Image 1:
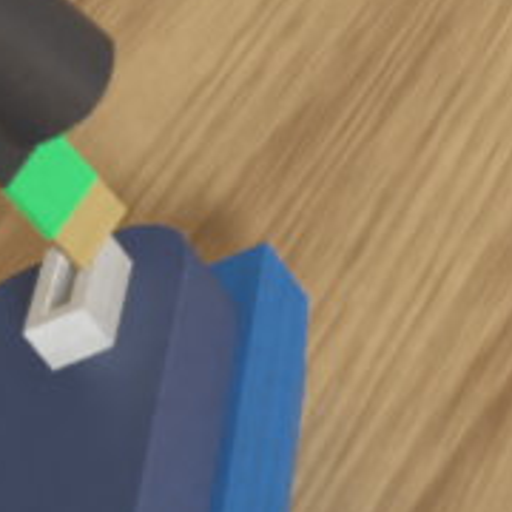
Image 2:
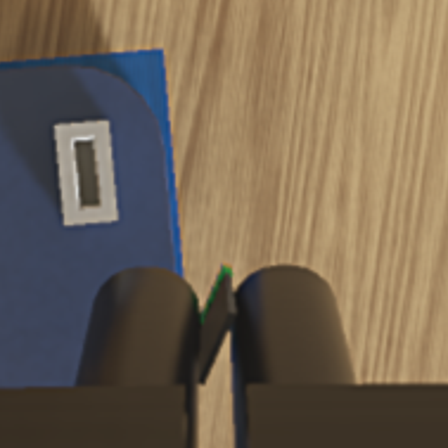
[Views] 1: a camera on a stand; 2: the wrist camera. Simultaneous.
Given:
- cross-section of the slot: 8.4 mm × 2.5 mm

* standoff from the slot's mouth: 10.6 mm

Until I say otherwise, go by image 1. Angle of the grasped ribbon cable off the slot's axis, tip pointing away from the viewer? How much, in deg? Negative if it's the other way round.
-3

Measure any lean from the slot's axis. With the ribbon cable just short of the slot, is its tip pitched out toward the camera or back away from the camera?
Out toward the camera
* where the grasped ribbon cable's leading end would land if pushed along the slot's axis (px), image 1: (170, 327)
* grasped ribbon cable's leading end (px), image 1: (101, 240)
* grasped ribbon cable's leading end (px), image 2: (215, 290)
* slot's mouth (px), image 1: (63, 278)
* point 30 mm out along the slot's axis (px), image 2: (82, 186)
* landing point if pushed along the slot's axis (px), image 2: (208, 279)

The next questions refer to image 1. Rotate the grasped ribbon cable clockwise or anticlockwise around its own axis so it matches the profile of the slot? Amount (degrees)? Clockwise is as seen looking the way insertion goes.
anticlockwise, 28°

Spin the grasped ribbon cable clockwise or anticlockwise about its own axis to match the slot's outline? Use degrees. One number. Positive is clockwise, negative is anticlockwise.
-28

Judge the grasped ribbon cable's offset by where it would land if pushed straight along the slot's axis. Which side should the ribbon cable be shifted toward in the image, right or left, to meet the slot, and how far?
Left, 4.7 mm

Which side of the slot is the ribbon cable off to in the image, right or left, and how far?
Right, 4.7 mm
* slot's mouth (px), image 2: (86, 173)
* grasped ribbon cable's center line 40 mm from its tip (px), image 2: (216, 347)

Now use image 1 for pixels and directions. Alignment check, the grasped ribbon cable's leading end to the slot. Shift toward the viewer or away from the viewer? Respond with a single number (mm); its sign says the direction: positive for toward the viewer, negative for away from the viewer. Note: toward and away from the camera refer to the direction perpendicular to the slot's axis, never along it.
-20.0

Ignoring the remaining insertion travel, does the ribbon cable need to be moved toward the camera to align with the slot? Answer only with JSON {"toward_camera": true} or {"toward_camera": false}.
{"toward_camera": false}
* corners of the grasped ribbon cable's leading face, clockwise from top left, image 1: (118, 210), (127, 209), (84, 270), (75, 271)

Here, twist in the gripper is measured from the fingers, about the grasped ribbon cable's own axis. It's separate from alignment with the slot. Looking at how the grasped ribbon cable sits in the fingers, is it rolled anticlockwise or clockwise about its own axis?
clockwise
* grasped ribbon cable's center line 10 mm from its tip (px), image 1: (27, 158)
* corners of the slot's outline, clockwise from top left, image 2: (73, 140), (93, 138), (99, 205), (79, 207)
